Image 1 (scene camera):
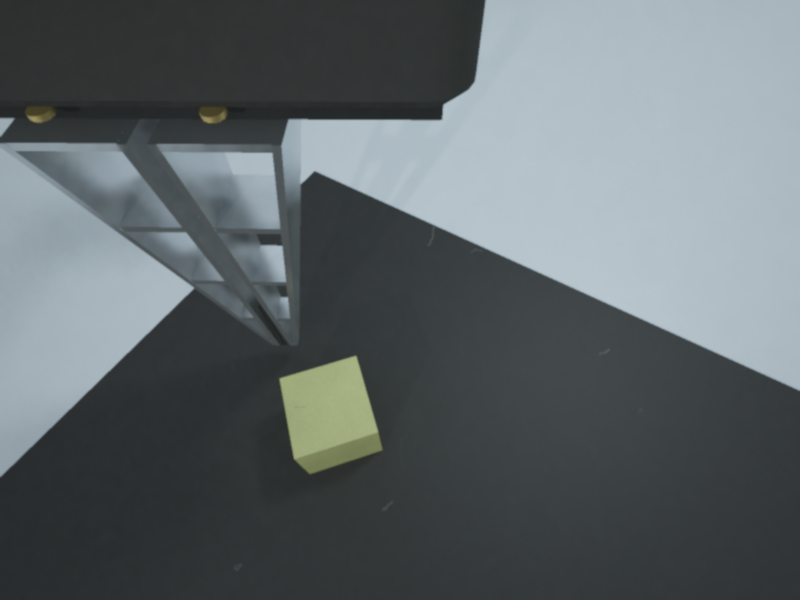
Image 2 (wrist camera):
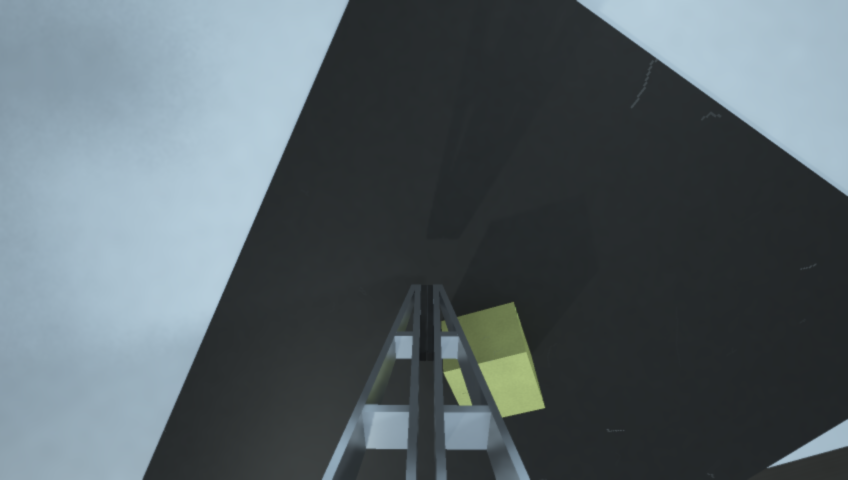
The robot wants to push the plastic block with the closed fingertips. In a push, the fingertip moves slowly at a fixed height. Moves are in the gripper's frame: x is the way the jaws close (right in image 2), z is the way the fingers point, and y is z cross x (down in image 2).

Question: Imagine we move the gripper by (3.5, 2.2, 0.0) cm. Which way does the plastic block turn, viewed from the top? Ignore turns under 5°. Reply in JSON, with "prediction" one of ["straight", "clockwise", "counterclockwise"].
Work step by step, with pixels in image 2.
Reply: The push goes from (426, 289) to (518, 336).
In image 2, it goes mostly right.
The center of mass is at (491, 362). Projected to the push's height, it's at (490, 356).
The push's line passes above the center of mass.
Pushing right, above the center of mass, turns it clockwise.
Answer: {"prediction": "clockwise"}

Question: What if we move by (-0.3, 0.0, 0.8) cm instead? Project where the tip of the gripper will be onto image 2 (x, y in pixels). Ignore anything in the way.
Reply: (419, 276)
